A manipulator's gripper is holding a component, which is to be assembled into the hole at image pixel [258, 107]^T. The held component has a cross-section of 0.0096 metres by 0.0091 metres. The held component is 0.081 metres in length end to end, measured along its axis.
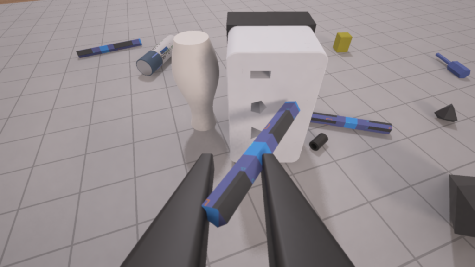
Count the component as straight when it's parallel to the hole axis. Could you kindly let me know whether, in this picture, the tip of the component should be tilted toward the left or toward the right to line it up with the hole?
The tip should be tilted toward the left.

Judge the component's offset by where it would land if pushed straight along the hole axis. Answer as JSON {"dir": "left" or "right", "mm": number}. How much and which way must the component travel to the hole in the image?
{"dir": "left", "mm": 19.1}

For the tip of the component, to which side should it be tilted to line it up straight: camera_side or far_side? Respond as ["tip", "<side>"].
["tip", "camera_side"]
